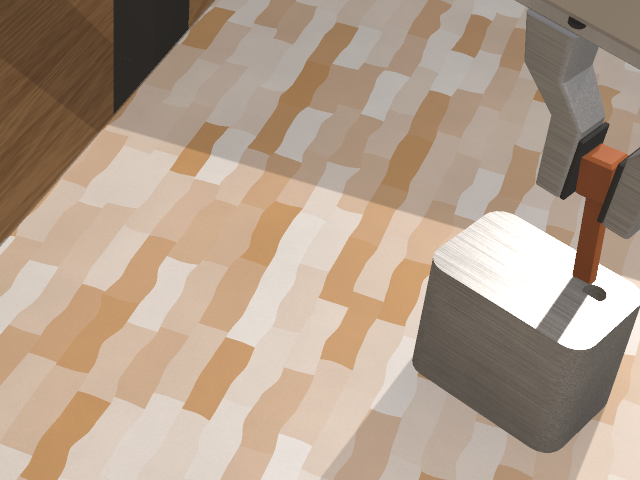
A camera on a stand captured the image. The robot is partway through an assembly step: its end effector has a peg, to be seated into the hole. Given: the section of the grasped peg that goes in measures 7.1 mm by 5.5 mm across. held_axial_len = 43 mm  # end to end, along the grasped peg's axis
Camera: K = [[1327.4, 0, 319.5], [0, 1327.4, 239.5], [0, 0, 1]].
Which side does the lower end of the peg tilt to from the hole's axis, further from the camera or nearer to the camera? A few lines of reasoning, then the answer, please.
Lower end at x=584, y=276
30 mm back along its center line: x=599, y=193
If it were straight, that would be at x=608, y=197
The difference has a component of 2.3 px further from the camera
At about 2.04 px/mm, that's 2.3 / 2.04 = 1.1 mm
Its top leans asin(1.1 / 30) = 2° that way, so its lower end points nearer to the camera
Final answer: Nearer

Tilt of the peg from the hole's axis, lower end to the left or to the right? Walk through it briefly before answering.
Lower end at x=584, y=276
30 mm back along its center line: x=599, y=193
If it were straight, that would be at x=608, y=197
The difference has a component of 9.9 px to the left
At about 3.59 px/mm, that's 9.9 / 3.59 = 2.8 mm
Its top leans asin(2.8 / 30) = 5° that way, so its lower end points to the right
Final answer: Right

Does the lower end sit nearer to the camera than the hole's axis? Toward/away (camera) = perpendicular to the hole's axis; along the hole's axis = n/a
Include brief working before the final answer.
Lower end at x=584, y=276, hole at x=594, y=293
Gap along the axis ≈ 1.4 mm
Pushed straight in, it lands at x=583, y=280
Its miss has a component of 9.1 px further from the camera
Scale that way ≈ 2.12 px/mm
Offset = 9.1 / 2.12 = 4.3 mm
Final answer: No
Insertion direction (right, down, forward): [-0.10, 0.76, 0.64]
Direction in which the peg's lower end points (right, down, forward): [-0.03, 0.81, 0.59]
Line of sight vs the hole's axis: 51 deg
